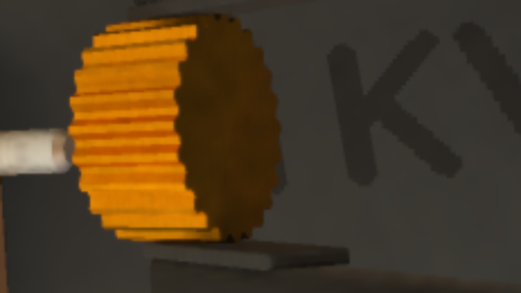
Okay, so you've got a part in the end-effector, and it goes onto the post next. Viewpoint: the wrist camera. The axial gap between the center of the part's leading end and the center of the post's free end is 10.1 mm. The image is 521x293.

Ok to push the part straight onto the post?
Not yet. Tilt the part's tail end 5° further from the camera, pivoting on its leading end. Move the part 0.22 cm toward the bottom of the picture and 0.27 cm further from the camera. Then push it straight on.
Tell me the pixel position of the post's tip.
x=70, y=150
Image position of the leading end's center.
x=128, y=131
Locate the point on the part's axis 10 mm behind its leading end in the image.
x=198, y=128
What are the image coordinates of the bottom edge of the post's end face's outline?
x=71, y=163
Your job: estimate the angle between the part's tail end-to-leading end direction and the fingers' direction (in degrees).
27°
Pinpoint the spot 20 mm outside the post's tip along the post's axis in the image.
x=209, y=143
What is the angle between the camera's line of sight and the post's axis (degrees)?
63°
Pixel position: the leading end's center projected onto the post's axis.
x=138, y=147
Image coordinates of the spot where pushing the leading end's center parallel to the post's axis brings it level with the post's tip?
x=60, y=135
